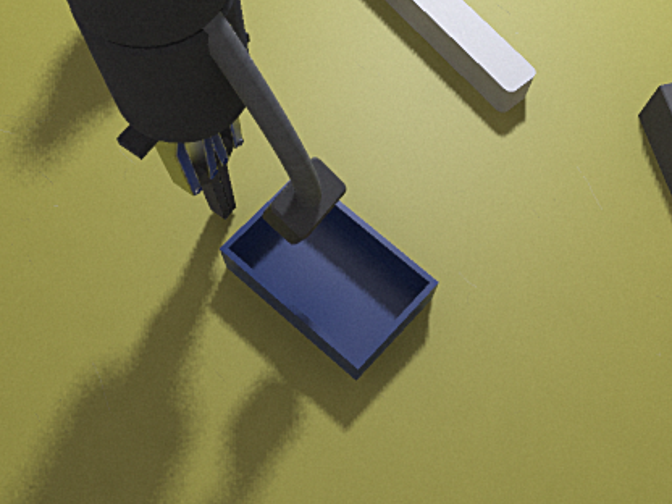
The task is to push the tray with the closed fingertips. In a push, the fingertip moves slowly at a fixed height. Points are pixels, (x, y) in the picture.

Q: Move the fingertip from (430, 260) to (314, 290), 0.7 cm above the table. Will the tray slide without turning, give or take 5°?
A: No.
